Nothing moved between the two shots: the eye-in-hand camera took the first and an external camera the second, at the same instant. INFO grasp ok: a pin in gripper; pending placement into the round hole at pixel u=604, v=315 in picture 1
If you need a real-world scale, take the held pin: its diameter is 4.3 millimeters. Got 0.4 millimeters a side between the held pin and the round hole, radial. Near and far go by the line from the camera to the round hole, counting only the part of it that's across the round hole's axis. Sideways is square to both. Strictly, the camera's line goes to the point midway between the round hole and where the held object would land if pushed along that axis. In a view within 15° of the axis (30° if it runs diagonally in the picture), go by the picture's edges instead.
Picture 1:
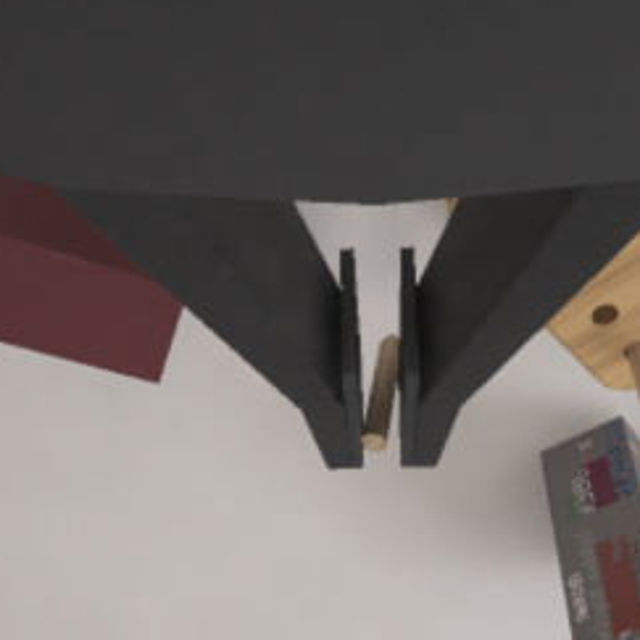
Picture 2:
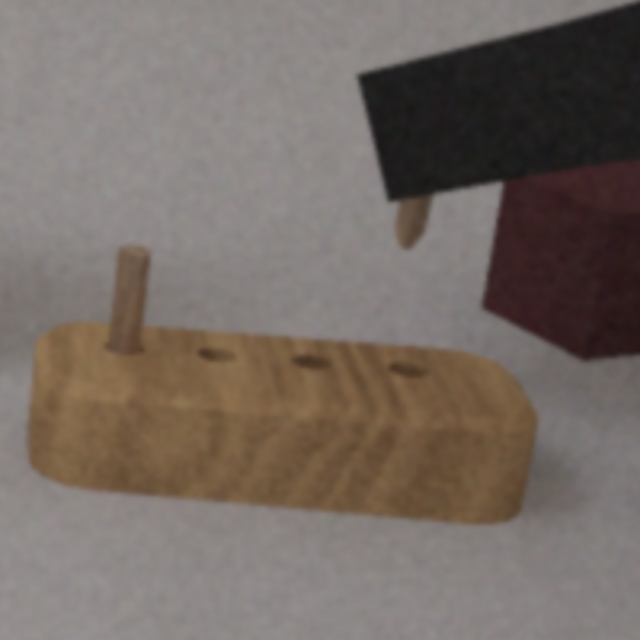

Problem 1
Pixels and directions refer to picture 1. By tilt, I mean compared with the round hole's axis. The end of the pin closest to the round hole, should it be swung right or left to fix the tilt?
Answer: It should be swung left.

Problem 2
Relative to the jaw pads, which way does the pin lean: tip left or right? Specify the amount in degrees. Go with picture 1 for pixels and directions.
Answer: 8° right

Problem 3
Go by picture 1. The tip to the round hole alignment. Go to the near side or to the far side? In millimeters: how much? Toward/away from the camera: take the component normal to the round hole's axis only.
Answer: 10.2 mm to the far side

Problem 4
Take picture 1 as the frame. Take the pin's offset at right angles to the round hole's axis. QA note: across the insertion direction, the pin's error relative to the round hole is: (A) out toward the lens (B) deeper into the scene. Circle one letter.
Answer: A

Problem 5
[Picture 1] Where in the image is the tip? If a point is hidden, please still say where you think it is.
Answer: (392, 336)

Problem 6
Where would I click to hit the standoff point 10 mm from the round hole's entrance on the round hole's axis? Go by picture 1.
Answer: (614, 350)

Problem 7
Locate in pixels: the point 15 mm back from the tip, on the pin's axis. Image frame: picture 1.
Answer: (382, 394)

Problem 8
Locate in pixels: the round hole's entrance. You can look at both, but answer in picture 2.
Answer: (217, 355)

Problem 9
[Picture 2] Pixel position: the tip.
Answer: (404, 248)

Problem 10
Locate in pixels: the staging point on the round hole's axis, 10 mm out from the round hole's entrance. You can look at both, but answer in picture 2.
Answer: (226, 285)

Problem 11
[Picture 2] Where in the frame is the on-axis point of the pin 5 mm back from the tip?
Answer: (412, 214)

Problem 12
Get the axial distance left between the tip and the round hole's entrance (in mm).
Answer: 7.5

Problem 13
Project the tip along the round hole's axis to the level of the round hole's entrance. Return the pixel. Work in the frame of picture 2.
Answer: (397, 297)

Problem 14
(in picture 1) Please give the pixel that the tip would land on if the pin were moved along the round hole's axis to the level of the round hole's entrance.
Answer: (391, 310)
